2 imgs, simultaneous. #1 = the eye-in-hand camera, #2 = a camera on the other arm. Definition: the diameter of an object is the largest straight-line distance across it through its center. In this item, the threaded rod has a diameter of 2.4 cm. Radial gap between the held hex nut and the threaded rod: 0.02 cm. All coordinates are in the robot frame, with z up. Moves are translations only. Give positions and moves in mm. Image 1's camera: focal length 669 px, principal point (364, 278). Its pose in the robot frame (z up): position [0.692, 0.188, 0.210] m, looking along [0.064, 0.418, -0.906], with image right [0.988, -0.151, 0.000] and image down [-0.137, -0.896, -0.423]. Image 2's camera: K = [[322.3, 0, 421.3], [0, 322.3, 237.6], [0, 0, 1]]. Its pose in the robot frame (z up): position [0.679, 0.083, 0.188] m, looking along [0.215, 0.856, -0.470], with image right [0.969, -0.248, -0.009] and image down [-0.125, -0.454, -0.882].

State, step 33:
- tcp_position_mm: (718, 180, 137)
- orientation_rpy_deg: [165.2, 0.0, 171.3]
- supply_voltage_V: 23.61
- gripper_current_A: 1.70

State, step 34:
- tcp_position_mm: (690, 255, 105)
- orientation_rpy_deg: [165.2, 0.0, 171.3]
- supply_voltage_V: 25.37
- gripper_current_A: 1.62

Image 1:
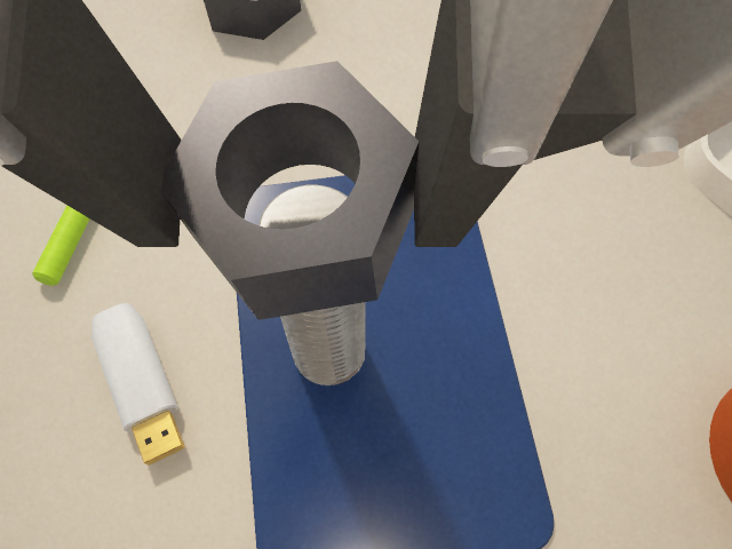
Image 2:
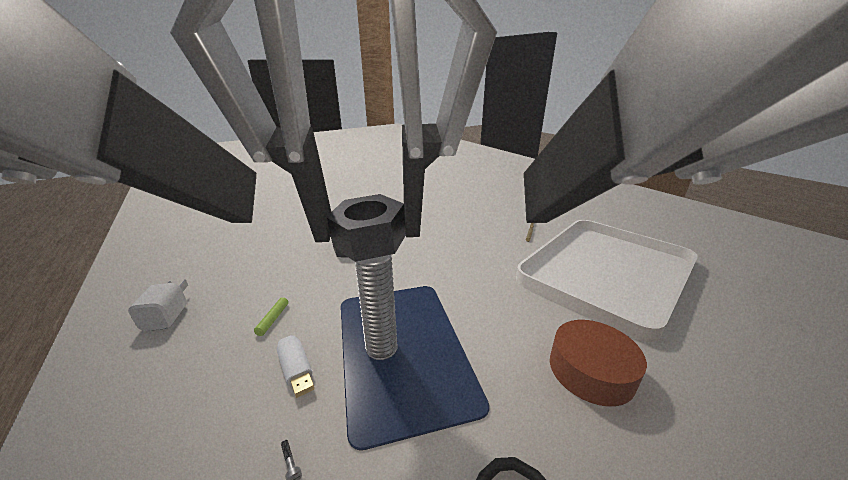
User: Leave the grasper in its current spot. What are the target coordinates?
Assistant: (690, 255, 105)
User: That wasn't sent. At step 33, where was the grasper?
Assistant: (718, 180, 137)
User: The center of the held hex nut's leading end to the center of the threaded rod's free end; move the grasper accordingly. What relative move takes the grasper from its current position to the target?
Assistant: (1, 5, -12)
